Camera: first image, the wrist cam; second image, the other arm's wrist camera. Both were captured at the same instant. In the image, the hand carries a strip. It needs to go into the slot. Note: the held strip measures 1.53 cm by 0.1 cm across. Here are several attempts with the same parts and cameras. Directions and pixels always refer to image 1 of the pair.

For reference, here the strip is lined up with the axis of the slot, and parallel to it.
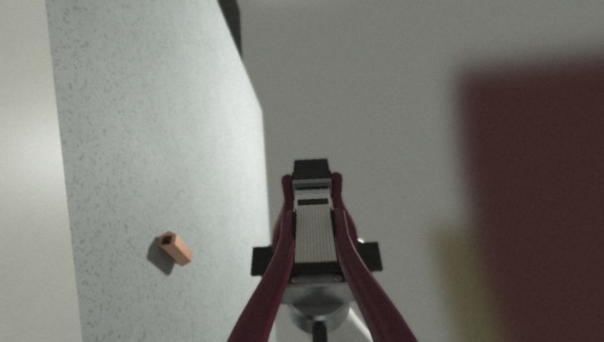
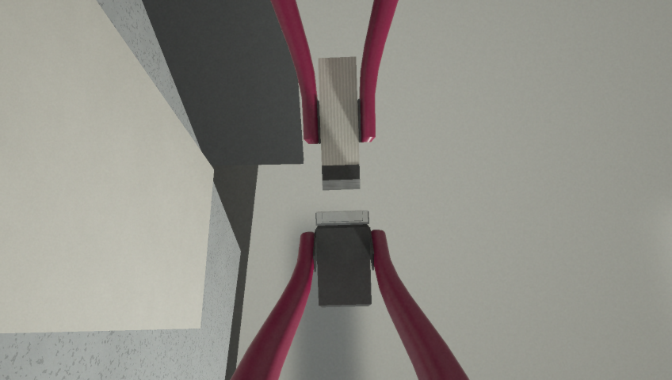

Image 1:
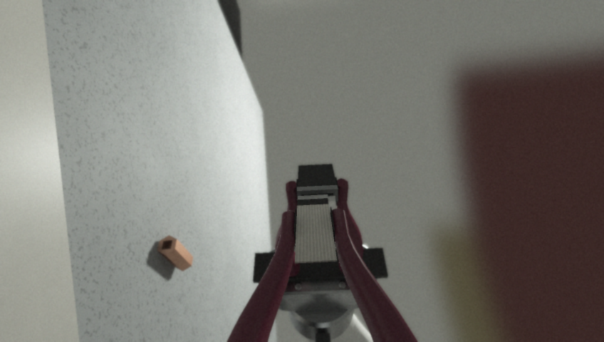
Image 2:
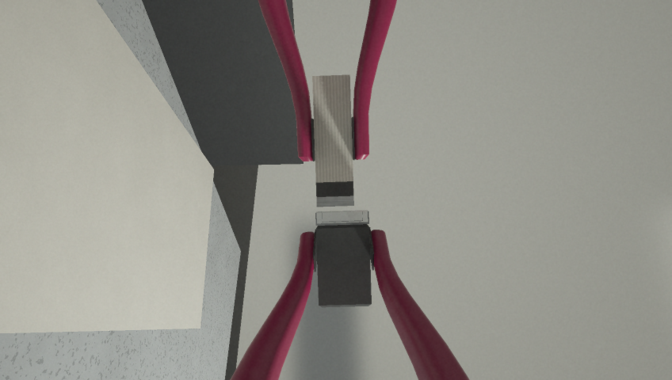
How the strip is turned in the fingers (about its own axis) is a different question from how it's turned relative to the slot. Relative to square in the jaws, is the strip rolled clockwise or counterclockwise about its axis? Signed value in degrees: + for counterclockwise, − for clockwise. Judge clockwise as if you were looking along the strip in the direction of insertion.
0.5
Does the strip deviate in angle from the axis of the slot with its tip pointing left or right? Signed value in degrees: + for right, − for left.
0.0
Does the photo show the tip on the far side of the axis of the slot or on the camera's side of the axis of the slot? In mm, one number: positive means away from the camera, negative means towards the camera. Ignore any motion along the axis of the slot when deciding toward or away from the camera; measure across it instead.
-1
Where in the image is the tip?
(312, 196)
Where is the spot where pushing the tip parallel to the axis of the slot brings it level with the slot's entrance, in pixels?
(312, 194)
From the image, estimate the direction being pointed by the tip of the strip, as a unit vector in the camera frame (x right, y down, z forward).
[0.01, -0.38, 0.93]

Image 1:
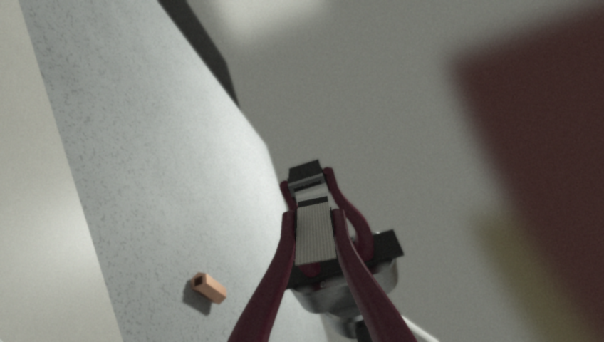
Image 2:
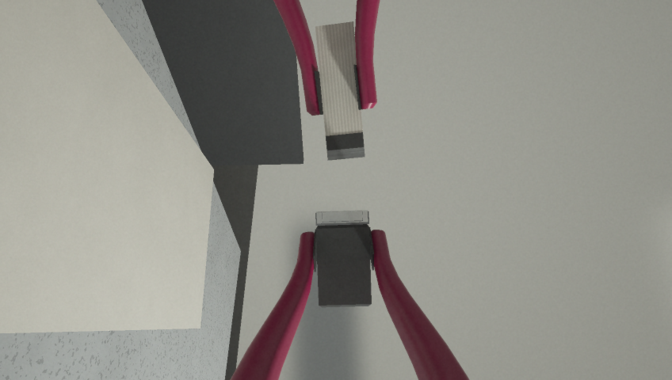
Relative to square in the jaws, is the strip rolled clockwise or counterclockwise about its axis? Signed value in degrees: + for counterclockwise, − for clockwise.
9.9
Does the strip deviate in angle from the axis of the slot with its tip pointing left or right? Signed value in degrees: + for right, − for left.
2.6
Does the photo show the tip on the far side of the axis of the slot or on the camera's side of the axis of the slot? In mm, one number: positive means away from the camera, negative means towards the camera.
-2
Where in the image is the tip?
(312, 196)
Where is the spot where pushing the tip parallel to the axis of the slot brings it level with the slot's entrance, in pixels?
(310, 182)
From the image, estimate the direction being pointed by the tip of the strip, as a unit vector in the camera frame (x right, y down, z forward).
[0.01, -0.38, 0.93]

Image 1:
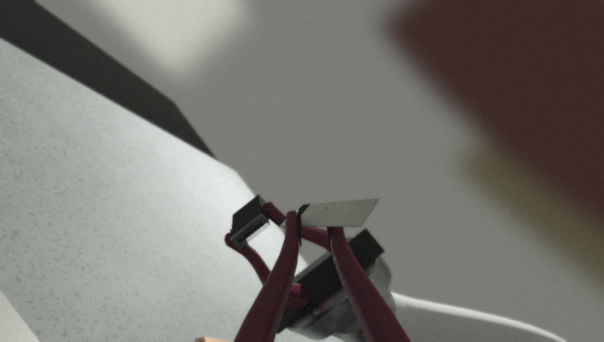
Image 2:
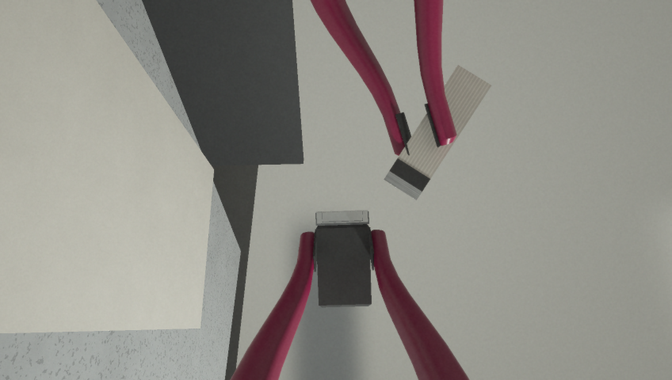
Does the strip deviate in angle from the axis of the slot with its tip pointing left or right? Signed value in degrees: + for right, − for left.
-30.4
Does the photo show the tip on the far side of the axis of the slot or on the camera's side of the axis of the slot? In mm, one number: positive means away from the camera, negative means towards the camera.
-9
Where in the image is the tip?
(290, 215)
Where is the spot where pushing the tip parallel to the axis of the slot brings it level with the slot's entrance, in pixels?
(288, 209)
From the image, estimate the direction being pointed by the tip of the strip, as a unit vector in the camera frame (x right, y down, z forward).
[-0.60, 0.13, 0.79]

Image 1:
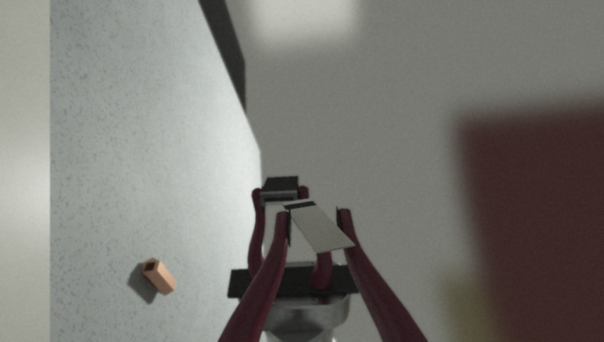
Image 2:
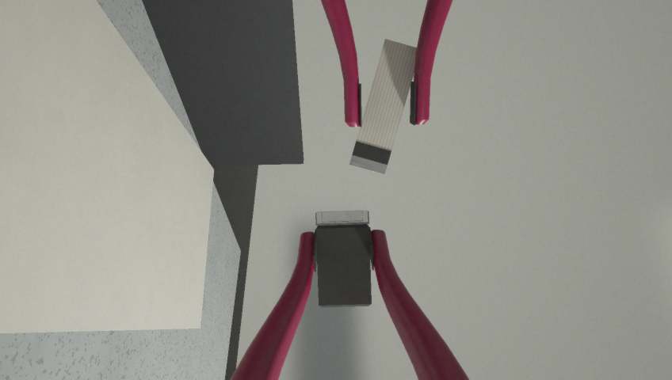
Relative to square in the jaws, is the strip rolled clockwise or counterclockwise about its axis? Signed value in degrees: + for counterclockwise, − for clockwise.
-0.2
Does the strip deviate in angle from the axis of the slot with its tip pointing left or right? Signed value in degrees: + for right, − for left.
-17.5
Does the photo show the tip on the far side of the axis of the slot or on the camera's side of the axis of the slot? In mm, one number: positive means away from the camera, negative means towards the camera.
-7
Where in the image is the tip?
(296, 201)
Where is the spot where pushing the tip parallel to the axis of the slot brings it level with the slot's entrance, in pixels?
(297, 191)
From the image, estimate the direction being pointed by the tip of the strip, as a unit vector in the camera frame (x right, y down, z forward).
[-0.29, -0.25, 0.93]

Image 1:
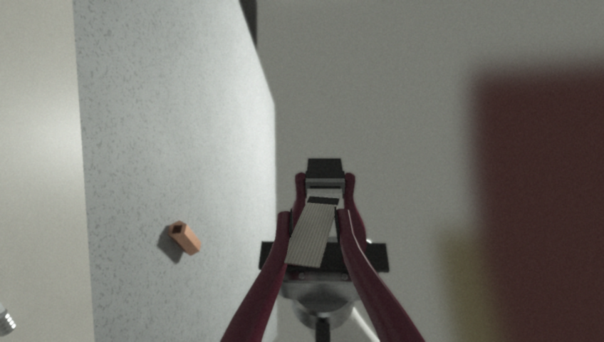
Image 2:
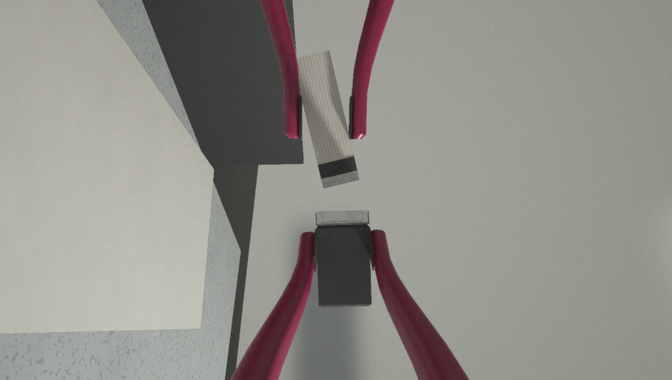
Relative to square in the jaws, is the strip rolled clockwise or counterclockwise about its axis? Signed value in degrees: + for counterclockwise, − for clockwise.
0.1
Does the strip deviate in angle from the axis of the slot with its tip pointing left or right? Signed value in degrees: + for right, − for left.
11.6
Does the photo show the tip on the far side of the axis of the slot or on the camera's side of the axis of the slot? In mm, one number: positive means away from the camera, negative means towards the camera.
-2
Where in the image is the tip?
(325, 194)
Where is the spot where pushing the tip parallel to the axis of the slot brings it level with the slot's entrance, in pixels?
(325, 184)
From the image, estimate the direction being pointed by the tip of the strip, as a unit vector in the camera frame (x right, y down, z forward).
[0.25, -0.43, 0.87]
